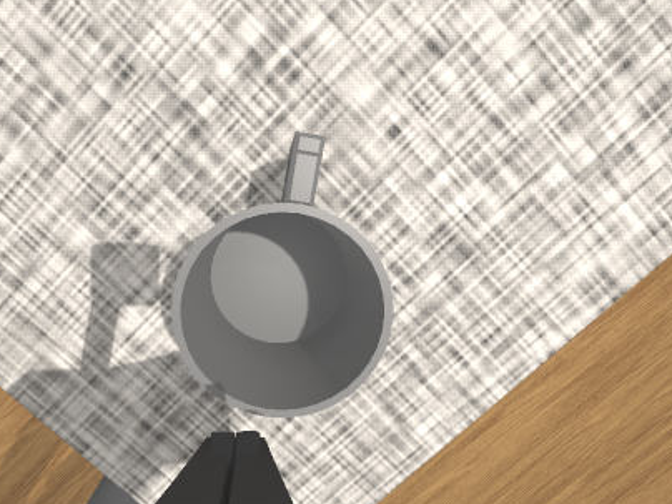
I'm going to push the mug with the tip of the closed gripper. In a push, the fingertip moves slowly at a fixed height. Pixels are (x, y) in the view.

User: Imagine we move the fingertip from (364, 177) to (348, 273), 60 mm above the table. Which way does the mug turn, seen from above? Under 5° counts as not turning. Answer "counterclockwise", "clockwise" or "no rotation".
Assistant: clockwise
